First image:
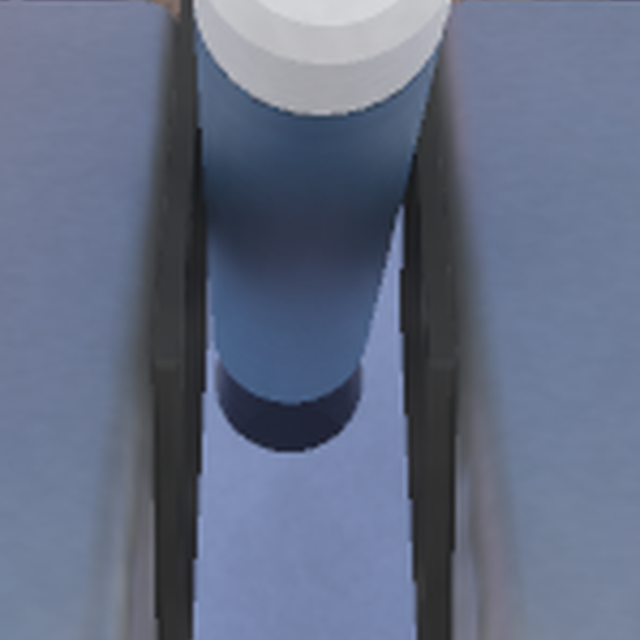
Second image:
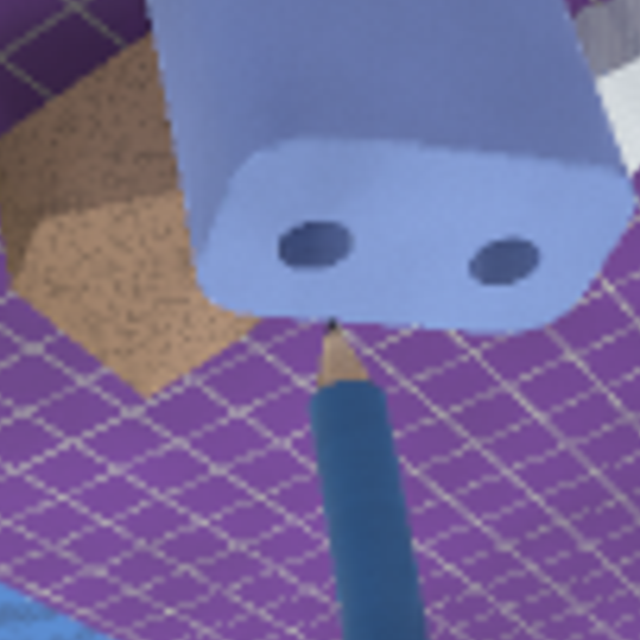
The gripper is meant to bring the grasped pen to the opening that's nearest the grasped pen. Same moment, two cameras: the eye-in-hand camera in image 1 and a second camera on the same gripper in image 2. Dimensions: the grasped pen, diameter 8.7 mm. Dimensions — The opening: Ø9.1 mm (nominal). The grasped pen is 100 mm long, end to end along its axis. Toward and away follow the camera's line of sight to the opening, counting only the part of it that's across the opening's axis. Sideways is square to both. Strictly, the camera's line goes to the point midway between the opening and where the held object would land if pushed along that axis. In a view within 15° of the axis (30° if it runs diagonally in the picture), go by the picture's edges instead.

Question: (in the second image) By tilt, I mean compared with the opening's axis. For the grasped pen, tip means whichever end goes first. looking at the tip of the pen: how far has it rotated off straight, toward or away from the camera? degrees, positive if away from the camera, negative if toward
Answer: +2.0°
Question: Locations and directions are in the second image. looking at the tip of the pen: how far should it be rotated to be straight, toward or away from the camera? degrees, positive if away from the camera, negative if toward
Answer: -2.0°
